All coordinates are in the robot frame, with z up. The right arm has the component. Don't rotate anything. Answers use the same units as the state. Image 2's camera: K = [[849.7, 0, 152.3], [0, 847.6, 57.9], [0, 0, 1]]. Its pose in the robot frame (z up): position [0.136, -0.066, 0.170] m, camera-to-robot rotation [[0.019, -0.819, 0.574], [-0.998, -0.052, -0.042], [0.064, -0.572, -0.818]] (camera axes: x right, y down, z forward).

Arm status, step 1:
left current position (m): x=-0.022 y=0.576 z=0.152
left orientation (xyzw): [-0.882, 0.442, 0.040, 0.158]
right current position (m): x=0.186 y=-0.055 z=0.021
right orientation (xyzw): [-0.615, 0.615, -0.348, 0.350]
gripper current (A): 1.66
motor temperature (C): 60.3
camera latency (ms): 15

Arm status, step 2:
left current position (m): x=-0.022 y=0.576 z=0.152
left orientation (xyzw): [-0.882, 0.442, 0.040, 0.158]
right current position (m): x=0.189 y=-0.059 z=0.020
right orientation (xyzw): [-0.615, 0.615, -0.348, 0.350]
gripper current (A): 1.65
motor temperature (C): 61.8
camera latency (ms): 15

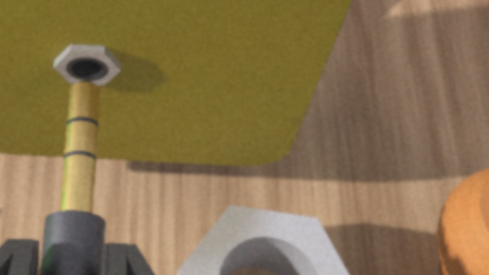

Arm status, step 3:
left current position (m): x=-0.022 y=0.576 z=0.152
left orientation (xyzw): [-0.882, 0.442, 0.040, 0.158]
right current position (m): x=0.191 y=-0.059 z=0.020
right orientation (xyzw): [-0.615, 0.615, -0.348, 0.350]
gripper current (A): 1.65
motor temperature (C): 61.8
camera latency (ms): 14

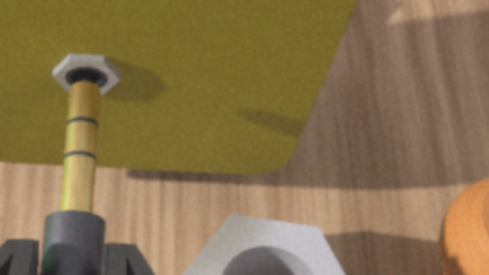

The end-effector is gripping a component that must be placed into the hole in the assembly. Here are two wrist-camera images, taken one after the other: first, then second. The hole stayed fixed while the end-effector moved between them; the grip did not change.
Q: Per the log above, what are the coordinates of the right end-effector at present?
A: x=0.191 y=-0.059 z=0.020
